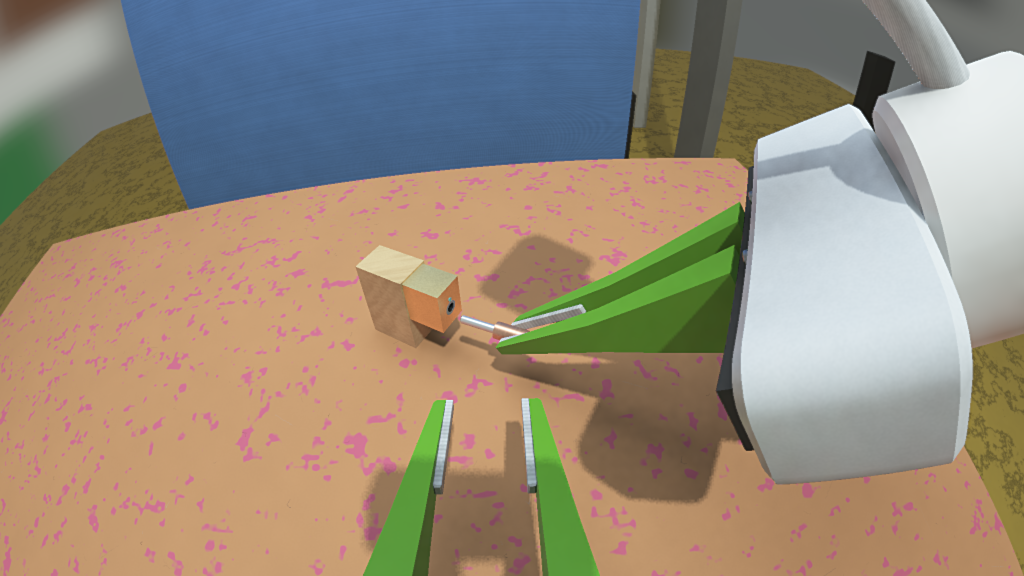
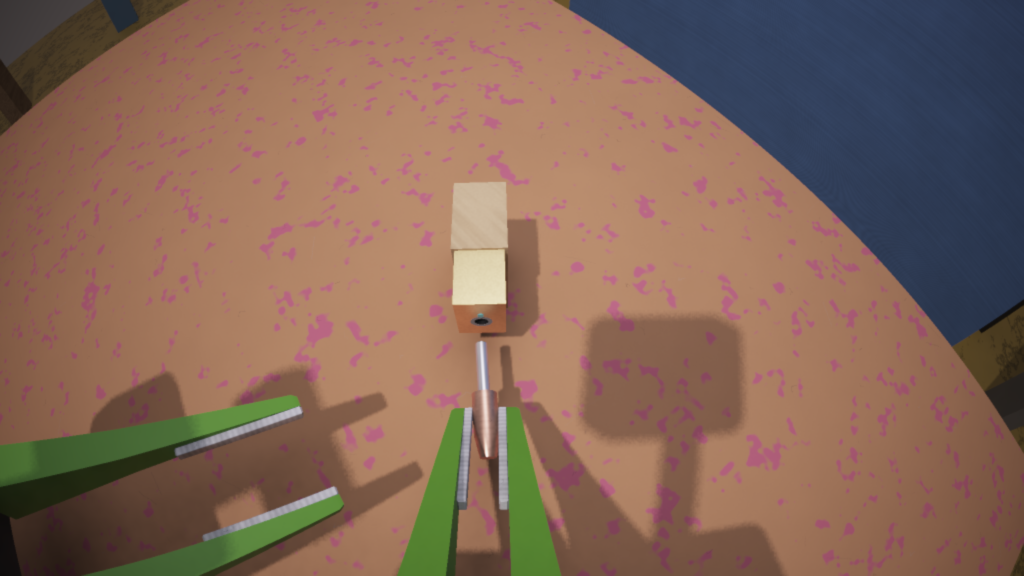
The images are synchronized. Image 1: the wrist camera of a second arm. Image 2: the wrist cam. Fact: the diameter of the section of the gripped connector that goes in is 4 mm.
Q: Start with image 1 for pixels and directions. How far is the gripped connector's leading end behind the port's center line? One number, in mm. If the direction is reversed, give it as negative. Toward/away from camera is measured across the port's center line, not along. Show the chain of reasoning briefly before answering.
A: Image 1: tip at (461, 318), port at (450, 307)
Image 2: tip at (481, 342), port at (481, 321)
Let g be the gap along the axis, d the offset away from image 1's camera, and s the offset downward in image 1
s ≈ 3.2 mm
In image 1 it looks 6.6 mm out along the axis: 0.89 g + 0.45 d = 6.6
In image 2 it looks -0.1 mm across the axis (right is positive): 0.65 d - 0.76 s = -0.1
Solving: g = 5.6 mm, d = 3.6 mm
Answer: 3.6
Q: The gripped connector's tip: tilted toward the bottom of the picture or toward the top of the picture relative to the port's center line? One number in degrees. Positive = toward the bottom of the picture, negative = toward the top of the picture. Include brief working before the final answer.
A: Tip at (461, 318)
20 mm back along its center line: (500, 331)
If it were straight, that would be at (499, 333)
The difference has a component of 2.7 px toward the top of the picture
At about 2.23 px/mm, that's 2.7 / 2.23 = 1.2 mm
Its tail end leans asin(1.2 / 20) = 3° that way, so its tip points toward the bottom of the picture
Answer: 3
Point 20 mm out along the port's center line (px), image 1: (488, 321)
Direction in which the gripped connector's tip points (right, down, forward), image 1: [-0.91, -0.25, 0.33]
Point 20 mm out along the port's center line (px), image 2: (481, 379)
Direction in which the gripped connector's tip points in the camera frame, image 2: [-0.08, -0.86, 0.50]
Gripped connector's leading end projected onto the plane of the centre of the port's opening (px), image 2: (481, 327)
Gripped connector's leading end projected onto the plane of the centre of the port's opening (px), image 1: (451, 314)
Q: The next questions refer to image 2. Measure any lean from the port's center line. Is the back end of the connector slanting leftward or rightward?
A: It slants rightward.
